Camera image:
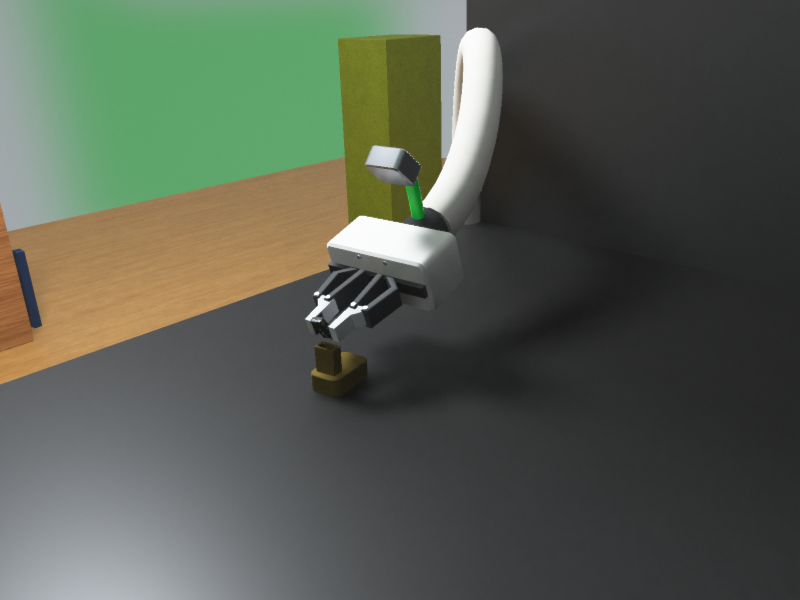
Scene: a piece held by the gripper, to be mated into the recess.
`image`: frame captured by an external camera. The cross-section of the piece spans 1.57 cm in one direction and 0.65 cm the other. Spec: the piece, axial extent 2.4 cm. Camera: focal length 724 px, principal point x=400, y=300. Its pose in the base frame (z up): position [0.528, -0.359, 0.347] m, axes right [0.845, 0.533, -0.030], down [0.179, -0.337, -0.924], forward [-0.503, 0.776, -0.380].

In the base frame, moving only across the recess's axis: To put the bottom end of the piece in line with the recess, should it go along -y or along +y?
-y

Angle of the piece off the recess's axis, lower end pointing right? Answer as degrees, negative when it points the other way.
30

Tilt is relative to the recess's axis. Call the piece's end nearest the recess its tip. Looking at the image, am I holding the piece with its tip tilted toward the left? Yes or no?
No

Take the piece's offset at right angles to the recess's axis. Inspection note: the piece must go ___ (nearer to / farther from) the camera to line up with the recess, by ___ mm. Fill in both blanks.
Nearer to, 5 mm

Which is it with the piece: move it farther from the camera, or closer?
Move it closer to the camera, 5 mm.

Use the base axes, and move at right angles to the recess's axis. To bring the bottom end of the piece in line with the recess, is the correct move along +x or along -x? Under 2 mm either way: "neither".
neither

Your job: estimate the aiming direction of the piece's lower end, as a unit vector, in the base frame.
[0.28, 0.46, -0.84]

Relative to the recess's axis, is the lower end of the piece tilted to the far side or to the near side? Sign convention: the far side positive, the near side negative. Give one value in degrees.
12

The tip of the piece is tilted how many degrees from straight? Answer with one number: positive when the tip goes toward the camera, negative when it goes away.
-12°

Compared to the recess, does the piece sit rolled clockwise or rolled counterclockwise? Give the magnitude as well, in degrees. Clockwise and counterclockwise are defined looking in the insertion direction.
Hard to tell from this view: probably between 13° clockwise and 15° counterclockwise. I'd look again from closer, or from another side.

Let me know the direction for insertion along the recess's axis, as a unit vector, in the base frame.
[0.00, 0.00, -1.00]

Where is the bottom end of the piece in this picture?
x=330, y=335

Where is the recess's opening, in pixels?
x=327, y=346

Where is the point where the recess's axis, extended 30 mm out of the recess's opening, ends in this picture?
x=325, y=317

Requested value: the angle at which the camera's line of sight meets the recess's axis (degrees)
64°

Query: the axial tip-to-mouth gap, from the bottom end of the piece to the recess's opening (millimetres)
8 mm

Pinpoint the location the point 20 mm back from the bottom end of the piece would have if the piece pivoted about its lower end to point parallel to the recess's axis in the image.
x=328, y=316

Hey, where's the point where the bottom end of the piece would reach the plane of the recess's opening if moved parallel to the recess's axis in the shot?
x=330, y=343
